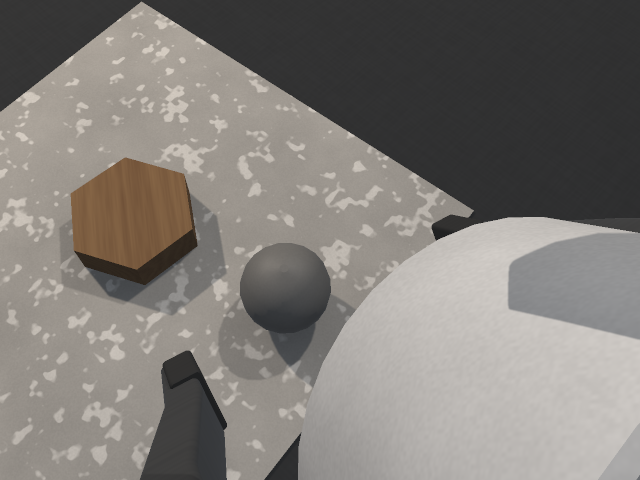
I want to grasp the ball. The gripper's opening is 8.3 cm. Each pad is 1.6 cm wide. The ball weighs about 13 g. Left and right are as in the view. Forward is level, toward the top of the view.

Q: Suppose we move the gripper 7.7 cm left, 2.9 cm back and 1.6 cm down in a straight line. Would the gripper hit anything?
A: No.
